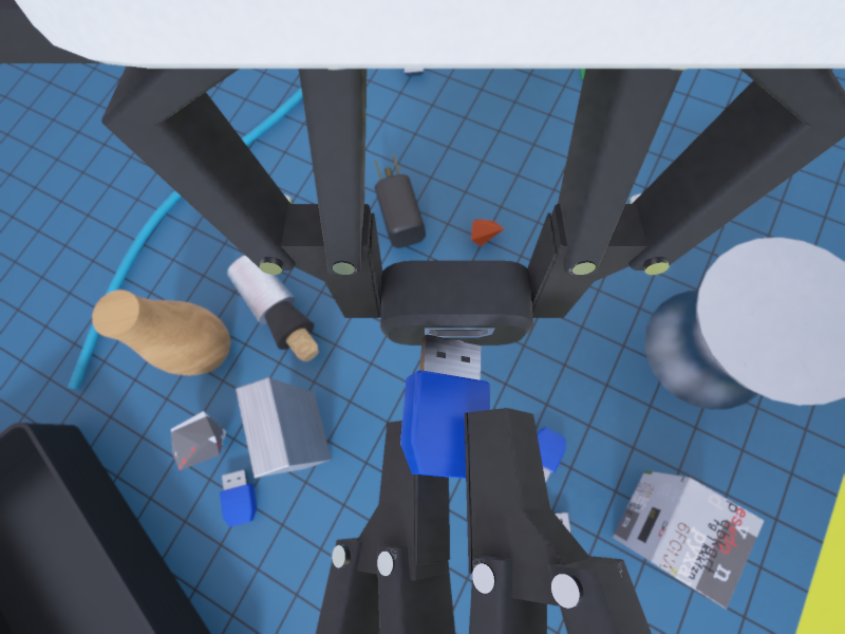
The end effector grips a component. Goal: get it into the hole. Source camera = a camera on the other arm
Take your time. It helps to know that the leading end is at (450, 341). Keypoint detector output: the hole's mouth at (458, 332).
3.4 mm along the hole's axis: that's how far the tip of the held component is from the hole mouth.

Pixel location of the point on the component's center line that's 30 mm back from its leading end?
(443, 475)
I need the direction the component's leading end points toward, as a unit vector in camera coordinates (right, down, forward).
[0.07, -0.93, 0.36]
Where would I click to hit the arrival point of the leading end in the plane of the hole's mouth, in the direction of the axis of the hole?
(449, 328)
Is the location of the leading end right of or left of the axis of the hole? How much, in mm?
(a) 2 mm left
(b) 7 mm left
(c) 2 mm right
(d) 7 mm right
a
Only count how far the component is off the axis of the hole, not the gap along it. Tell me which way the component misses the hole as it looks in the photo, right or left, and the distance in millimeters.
Left, 2 millimeters
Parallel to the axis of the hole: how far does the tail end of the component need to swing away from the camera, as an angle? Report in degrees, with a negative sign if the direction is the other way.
1
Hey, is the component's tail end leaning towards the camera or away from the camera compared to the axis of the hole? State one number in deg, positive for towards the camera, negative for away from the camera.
1
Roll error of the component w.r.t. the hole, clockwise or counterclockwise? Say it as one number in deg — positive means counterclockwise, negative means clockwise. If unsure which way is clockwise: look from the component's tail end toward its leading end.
-22
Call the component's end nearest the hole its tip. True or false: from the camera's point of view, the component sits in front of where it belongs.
True
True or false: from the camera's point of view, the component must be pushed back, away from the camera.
True
